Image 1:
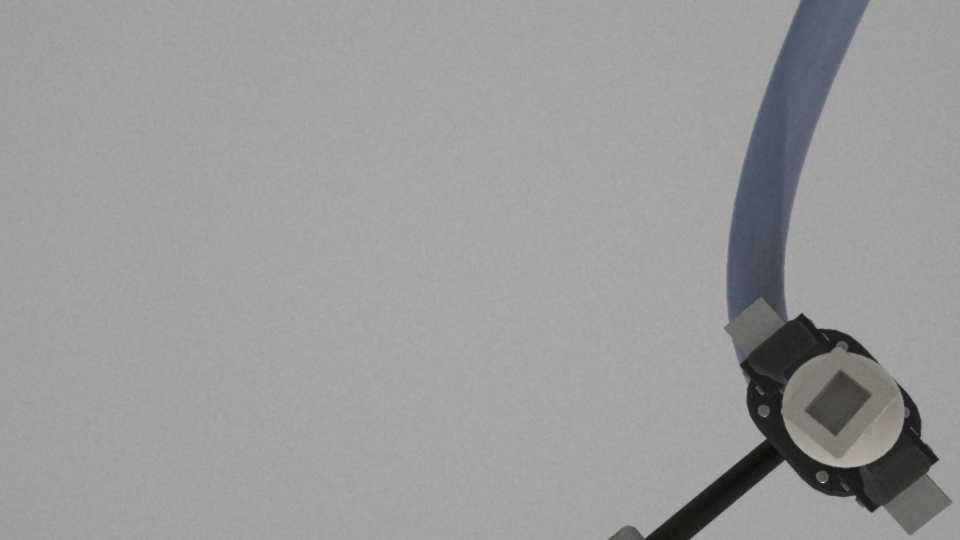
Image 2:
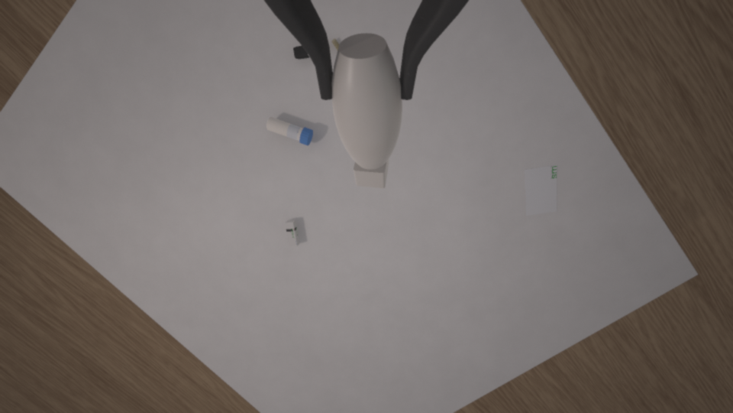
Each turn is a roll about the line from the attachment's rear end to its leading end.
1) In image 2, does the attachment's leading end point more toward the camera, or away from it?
away
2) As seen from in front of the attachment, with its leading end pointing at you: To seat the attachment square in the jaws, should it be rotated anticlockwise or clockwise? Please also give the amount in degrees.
10° clockwise
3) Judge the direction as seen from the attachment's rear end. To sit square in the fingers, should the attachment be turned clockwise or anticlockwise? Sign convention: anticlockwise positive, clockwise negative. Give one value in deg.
10
